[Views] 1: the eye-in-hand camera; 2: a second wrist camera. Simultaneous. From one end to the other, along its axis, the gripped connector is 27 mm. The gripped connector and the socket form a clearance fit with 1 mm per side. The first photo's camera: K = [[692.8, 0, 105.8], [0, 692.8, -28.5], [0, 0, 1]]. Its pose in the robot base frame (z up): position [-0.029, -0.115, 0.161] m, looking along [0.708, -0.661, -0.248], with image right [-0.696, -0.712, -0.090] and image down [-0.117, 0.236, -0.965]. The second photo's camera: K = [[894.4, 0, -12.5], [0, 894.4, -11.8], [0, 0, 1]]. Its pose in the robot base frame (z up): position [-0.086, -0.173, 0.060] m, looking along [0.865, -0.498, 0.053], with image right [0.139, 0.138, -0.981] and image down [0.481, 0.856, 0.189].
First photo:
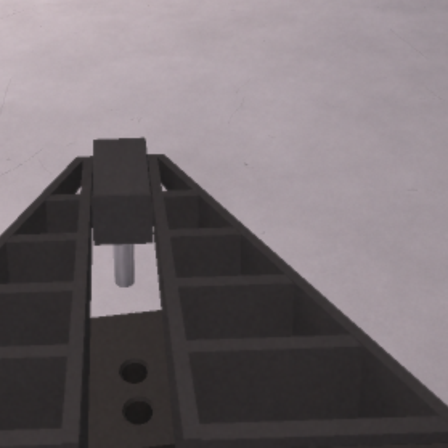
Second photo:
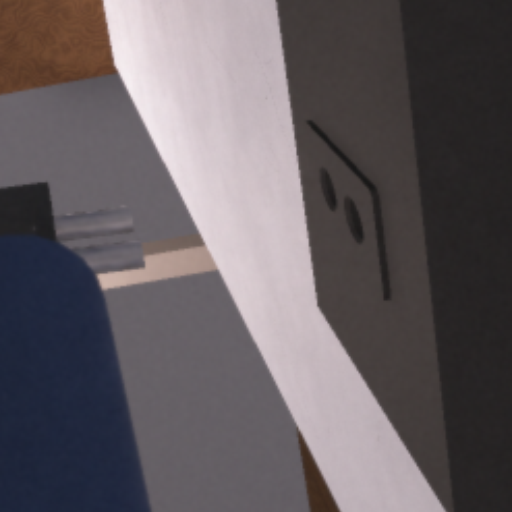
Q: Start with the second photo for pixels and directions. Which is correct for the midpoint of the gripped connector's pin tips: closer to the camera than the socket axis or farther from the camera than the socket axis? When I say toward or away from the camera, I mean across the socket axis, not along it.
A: Farther

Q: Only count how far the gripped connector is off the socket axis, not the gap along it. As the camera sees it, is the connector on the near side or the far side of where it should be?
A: the far side

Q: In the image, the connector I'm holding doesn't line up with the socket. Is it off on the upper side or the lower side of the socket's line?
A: upper

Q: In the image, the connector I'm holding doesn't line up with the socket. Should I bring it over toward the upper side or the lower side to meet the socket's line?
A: lower

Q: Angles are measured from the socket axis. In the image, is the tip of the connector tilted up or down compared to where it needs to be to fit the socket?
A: down

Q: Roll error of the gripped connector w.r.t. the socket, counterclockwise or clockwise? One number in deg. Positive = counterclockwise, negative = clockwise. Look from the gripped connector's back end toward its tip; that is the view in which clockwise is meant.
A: -3

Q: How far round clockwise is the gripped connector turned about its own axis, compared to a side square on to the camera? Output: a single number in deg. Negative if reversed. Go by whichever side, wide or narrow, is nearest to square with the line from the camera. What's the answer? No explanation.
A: 31
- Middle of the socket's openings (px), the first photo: (136, 389)
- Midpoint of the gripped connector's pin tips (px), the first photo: (124, 263)
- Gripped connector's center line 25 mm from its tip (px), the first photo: (120, 170)
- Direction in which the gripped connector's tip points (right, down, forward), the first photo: [0.04, 0.97, 0.25]
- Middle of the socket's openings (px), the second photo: (340, 203)
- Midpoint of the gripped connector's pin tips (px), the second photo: (136, 235)
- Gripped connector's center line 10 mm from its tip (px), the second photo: (81, 243)
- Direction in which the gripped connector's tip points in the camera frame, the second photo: [0.99, -0.14, -0.04]
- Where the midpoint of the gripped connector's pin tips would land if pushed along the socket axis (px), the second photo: (337, 200)
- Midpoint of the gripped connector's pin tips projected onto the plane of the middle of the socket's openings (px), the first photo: (135, 385)
